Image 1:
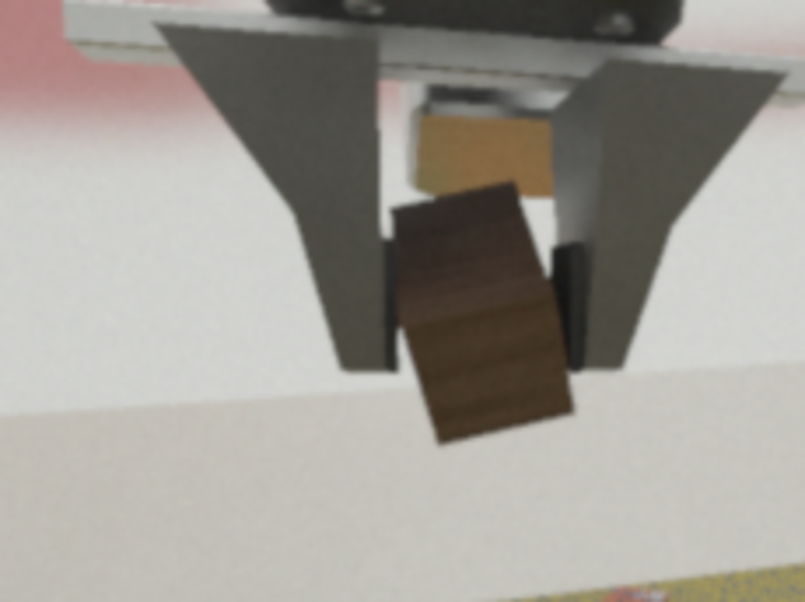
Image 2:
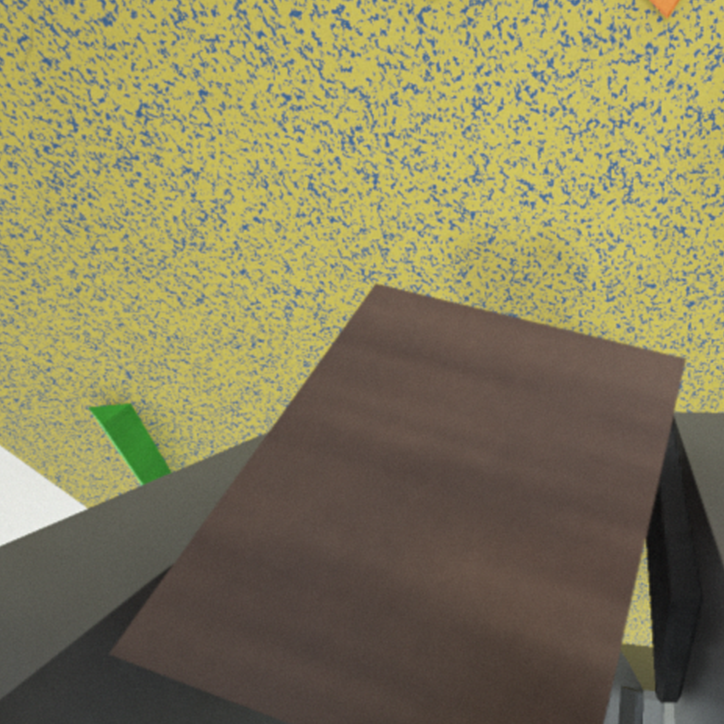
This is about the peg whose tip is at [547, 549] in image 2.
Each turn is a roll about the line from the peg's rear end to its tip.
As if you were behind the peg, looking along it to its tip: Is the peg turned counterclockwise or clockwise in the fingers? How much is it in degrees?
clockwise, 15°

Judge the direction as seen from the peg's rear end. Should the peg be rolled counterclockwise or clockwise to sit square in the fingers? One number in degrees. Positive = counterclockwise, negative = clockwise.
+15

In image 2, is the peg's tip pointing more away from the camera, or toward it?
away

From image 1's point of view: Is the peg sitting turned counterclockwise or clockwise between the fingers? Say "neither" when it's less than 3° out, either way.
counterclockwise

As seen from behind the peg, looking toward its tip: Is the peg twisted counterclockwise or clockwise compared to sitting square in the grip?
clockwise
